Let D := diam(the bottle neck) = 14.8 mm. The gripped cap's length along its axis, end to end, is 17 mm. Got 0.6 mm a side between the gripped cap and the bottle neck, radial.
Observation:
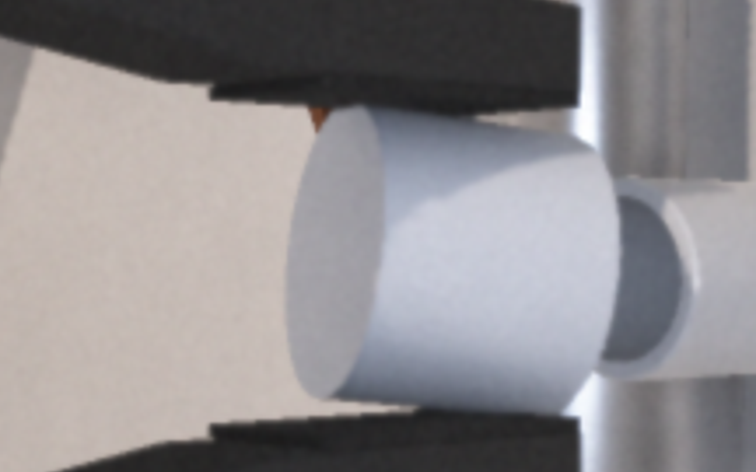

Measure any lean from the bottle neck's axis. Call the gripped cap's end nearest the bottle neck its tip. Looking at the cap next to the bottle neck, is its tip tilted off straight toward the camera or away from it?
Its tip is tilted off toward the camera.

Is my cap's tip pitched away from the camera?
No.

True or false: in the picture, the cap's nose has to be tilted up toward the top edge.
True
